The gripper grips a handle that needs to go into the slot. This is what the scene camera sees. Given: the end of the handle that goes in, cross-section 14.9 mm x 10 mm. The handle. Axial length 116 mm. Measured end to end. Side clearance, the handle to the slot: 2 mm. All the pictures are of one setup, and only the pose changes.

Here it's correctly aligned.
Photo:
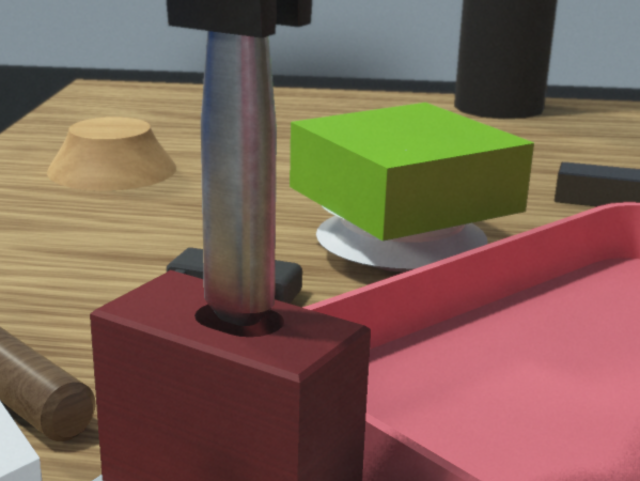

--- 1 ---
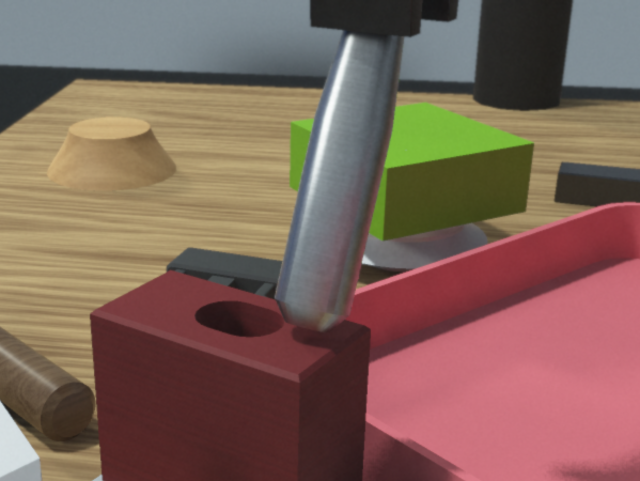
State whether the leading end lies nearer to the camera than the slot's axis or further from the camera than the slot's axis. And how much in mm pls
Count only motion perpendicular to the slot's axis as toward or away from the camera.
Nearer, 8.7 mm

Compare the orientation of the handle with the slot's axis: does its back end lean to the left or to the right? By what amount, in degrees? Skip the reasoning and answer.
Right, 12 degrees

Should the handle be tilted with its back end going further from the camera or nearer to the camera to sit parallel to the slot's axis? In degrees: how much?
Nearer, 19 degrees
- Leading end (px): (307, 326)
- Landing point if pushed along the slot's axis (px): (307, 338)
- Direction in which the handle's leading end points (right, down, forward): [-0.21, 0.97, 0.14]
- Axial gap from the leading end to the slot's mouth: 2.6 mm

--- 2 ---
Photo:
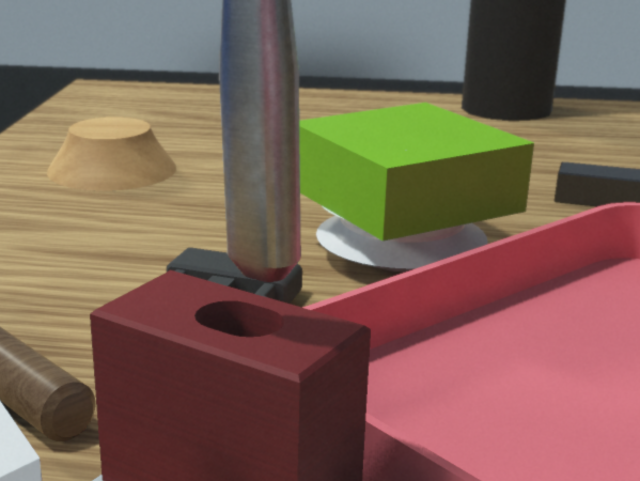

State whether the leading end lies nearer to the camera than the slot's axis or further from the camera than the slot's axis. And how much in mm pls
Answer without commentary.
Nearer, 3.3 mm

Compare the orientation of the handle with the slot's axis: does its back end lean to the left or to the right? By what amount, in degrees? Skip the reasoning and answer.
Left, 2 degrees

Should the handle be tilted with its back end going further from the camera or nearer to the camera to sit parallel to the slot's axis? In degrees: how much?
Further, 1 degree
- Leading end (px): (264, 274)
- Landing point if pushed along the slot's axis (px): (264, 325)
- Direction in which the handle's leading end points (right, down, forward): [0.04, 0.89, 0.45]
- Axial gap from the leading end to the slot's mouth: 11.1 mm
